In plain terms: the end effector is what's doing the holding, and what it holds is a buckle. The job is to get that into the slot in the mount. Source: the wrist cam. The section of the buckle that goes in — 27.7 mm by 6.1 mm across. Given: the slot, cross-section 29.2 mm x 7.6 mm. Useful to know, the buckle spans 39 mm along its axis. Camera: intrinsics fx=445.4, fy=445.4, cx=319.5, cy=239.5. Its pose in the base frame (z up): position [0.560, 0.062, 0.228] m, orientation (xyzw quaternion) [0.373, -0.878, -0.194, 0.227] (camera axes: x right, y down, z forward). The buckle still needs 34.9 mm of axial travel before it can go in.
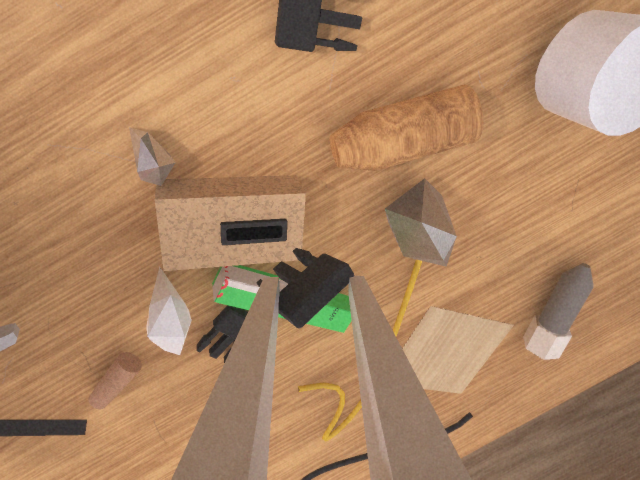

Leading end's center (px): [280, 269]
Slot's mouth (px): [254, 233]
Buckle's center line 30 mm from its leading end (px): [312, 288]
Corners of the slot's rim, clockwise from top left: [226, 228], [282, 225], [282, 237], [226, 241]
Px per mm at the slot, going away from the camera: 1.6
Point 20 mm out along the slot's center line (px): [260, 253]
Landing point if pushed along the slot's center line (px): [268, 231]
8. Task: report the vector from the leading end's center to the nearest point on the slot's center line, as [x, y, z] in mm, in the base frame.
[4.6, 5.2, 0.0]
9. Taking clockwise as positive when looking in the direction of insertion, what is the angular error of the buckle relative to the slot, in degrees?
-31°
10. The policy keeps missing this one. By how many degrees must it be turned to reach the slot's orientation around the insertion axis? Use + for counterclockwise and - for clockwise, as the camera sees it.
-31°
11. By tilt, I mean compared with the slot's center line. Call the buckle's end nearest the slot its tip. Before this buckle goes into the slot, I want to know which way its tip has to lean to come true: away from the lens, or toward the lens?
Toward the lens
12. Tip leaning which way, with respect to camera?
Away from the camera.
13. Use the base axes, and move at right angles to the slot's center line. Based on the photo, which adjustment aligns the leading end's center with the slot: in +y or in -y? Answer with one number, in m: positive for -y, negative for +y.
-0.005
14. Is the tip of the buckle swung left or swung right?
It's swung left.
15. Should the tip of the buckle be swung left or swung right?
It should be swung right.
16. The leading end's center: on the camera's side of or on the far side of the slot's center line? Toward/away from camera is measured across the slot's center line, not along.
Far side
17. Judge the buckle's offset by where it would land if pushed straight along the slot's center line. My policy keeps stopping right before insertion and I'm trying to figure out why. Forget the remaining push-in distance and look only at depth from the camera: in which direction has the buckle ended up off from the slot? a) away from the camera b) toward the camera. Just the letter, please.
a
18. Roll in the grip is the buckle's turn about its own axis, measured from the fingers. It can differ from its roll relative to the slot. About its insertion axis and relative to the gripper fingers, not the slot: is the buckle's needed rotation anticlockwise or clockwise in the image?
clockwise
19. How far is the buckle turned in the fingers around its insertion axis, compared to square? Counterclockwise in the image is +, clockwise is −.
32°
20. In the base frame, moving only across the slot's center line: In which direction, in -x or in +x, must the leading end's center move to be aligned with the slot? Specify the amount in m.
+x, 0.005 m
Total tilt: 23°
